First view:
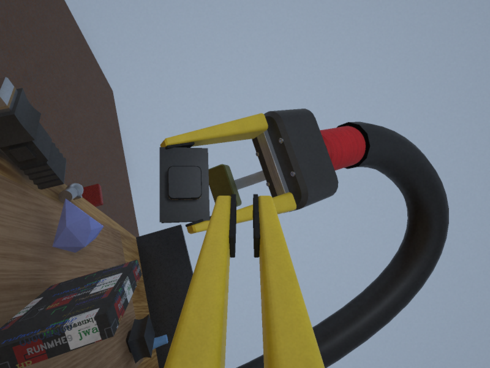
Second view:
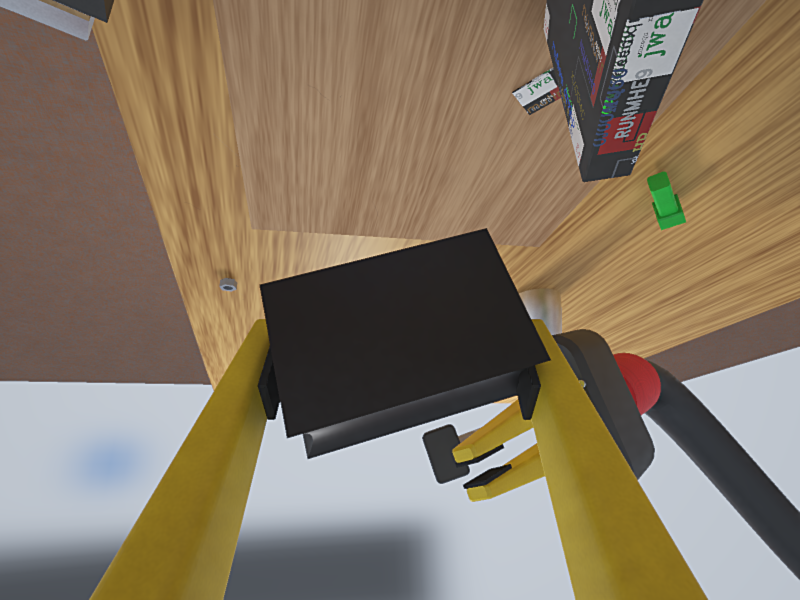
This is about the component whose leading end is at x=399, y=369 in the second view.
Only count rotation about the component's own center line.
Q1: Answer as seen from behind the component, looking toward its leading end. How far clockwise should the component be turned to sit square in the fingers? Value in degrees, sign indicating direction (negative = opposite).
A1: 17
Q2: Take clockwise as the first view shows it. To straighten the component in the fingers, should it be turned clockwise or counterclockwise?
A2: counterclockwise
